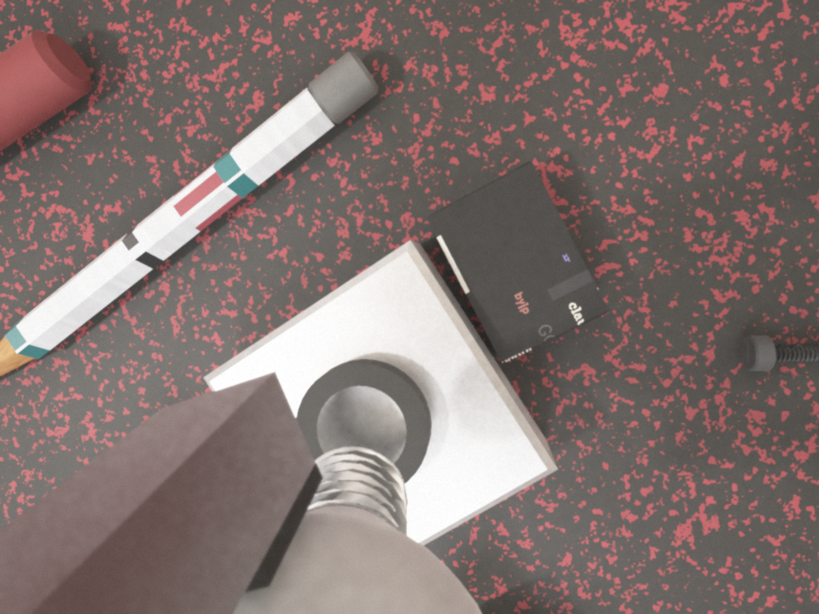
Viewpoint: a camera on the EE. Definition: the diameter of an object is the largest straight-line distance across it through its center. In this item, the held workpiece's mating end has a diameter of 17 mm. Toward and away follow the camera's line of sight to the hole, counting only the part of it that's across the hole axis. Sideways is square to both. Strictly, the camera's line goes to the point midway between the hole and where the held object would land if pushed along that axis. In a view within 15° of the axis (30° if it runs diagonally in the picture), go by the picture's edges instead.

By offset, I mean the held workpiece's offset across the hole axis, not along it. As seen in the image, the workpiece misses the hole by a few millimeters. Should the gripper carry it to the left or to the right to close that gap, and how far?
To the left, 4.5 mm

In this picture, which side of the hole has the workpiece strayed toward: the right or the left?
It has strayed toward the right.

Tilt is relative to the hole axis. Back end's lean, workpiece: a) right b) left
a

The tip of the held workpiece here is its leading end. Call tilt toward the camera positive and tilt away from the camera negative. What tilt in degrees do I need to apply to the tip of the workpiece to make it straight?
-2°

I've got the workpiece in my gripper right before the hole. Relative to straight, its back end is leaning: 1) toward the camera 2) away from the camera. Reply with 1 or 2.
2

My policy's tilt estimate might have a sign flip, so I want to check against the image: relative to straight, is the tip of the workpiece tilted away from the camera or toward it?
The tip is tilted toward the camera.
